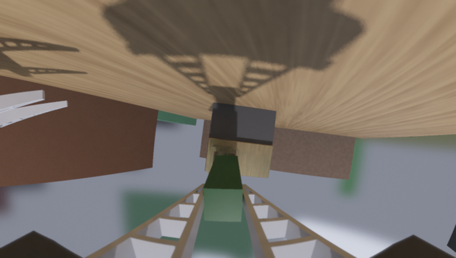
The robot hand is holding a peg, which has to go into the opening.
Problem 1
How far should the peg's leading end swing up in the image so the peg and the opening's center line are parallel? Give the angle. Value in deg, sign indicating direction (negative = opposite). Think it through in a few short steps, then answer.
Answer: Leading end at [226, 165]
50 mm back along its center line: [224, 183]
If it were straight, that would be at [227, 177]
The difference has a component of 5.4 px down in the image
At about 1.18 px/mm, that's 5.4 / 1.18 = 4.6 mm
Its back end leans asin(4.6 / 50) = 5° that way, so its leading end points up in the image
Answer: -5
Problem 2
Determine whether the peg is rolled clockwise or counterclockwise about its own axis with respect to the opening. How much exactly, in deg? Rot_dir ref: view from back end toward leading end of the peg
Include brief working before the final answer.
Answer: Across its leading end, its midline runs from [216, 165] to [237, 165]
Matched to the opening, that would run from [216, 164] to [237, 167]
So it's rolled about 7° counterclockwise
Answer: 7° counterclockwise
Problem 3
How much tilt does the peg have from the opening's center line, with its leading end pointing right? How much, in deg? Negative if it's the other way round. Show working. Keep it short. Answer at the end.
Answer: Leading end at [226, 165]
50 mm back along its center line: [224, 183]
If it were straight, that would be at [227, 177]
The difference has a component of 2.5 px left
At about 1.25 px/mm, that's 2.5 / 1.25 = 2.0 mm
Its back end leans asin(2.0 / 50) = 2° that way, so its leading end points right
Answer: 2
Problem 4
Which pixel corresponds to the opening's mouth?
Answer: [223, 162]
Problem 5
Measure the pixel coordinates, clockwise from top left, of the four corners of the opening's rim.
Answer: [214, 151], [234, 153], [231, 173], [212, 170]
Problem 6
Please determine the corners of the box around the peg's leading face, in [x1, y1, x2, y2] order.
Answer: [216, 155, 237, 175]
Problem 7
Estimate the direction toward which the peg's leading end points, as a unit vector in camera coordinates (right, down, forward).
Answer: [0.03, -0.09, 1.00]
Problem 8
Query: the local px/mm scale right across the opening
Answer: 0.9
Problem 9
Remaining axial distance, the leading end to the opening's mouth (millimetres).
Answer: Hard to tell from nearly end-on: probably 2 to 23 mm. A look from the side would help.
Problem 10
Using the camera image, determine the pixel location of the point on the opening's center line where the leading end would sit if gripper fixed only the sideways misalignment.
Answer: [223, 164]
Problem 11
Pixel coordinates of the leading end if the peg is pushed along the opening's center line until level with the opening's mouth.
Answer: [226, 163]
